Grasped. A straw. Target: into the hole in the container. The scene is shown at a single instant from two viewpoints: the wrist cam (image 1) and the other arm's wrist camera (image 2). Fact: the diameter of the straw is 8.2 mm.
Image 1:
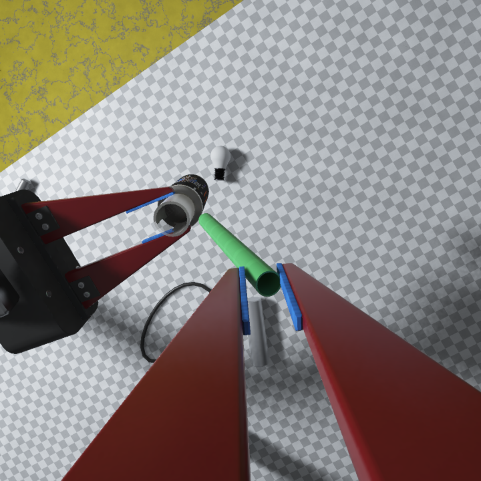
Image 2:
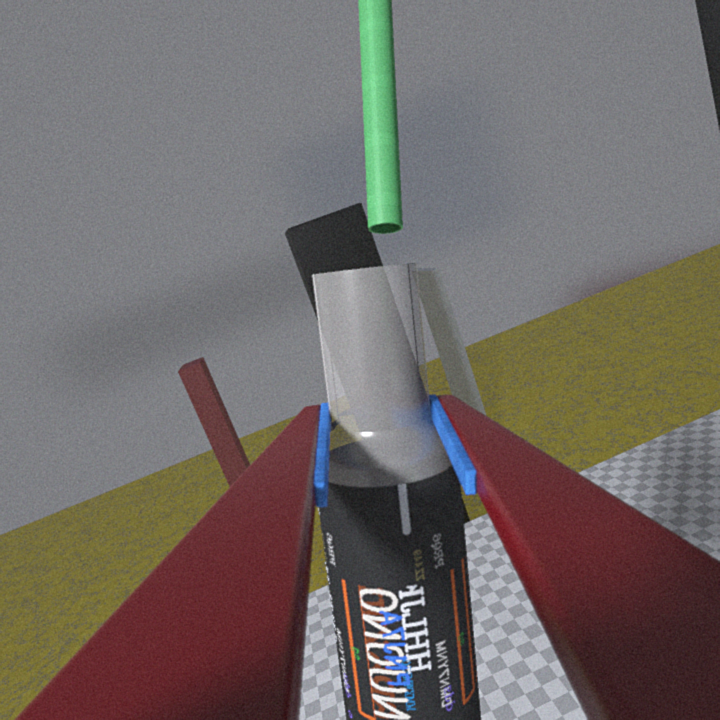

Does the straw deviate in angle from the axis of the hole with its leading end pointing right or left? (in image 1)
left
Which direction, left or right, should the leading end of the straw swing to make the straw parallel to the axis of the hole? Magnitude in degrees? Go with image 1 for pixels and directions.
right, 14°
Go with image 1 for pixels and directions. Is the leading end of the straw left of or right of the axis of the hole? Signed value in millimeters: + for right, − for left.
21
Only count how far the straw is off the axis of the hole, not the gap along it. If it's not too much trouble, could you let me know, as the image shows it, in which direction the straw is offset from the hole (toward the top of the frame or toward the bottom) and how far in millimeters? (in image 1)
Toward the top of the frame, 1 mm
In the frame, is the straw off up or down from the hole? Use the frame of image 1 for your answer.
up
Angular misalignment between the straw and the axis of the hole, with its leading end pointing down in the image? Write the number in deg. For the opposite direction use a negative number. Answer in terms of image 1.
1
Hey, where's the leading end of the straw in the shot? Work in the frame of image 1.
(205, 220)
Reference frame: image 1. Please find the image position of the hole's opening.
(171, 219)
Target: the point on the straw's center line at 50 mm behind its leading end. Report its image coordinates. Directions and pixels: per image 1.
(227, 241)
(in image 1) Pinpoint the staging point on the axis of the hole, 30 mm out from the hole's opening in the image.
(162, 231)
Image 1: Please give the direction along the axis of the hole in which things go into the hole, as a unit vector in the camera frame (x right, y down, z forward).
[-0.03, -0.27, 0.96]
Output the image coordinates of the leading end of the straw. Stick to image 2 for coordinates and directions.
(385, 228)
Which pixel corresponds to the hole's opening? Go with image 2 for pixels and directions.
(364, 269)
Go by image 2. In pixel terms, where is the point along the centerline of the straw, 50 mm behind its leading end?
(376, 28)
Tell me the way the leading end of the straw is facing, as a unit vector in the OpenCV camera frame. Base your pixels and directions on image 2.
[0.04, 1.00, -0.08]
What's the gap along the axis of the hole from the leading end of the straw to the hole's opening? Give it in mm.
9 mm
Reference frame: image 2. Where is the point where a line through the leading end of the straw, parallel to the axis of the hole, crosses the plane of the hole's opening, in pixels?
(389, 267)
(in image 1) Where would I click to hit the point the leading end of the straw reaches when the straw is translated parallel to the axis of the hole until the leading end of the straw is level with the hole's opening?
(206, 216)
